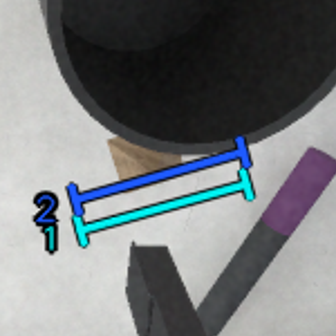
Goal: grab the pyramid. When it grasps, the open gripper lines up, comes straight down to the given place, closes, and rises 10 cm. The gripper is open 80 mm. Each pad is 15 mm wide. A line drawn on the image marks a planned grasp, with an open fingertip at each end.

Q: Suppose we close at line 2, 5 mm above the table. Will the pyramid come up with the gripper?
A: No
